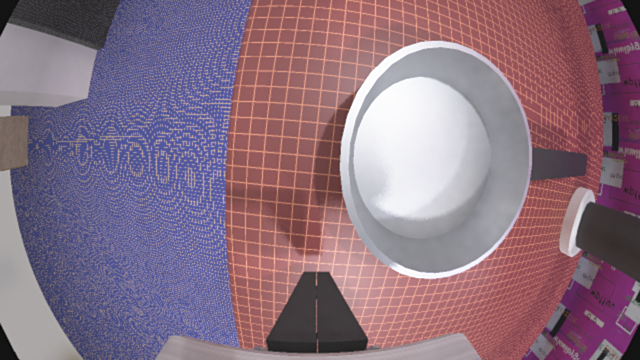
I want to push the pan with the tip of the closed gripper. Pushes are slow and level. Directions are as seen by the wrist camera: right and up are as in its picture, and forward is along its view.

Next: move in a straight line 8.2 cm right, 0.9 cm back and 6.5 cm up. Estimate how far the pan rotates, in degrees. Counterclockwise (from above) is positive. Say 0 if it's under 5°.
0
